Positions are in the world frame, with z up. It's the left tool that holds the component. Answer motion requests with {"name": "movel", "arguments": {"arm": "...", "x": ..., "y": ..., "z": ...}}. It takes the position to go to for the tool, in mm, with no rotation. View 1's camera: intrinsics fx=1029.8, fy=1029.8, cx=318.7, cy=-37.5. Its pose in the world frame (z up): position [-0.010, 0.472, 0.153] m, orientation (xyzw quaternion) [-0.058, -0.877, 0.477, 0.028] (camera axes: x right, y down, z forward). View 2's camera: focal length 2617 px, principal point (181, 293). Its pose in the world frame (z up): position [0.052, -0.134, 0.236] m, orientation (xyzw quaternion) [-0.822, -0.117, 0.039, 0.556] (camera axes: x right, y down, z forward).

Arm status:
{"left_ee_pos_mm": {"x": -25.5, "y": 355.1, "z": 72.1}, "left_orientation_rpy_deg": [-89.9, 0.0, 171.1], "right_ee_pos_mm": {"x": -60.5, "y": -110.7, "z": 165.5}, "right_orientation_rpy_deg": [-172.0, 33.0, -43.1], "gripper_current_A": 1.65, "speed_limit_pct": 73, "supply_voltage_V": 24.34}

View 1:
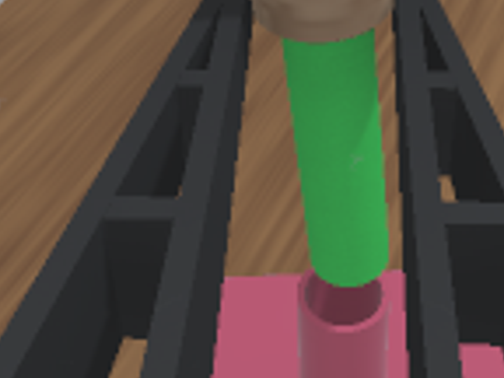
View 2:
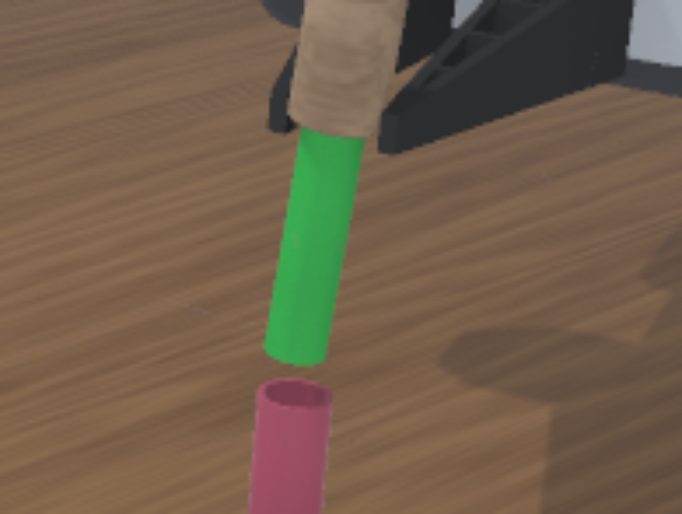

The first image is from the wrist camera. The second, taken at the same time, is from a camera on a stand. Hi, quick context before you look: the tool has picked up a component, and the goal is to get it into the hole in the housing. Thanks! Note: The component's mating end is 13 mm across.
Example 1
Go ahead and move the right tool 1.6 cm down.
{"name": "movel", "arguments": {"arm": "right", "x": -60.5, "y": -110.7, "z": 149.5}}
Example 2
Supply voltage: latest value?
24.34 V
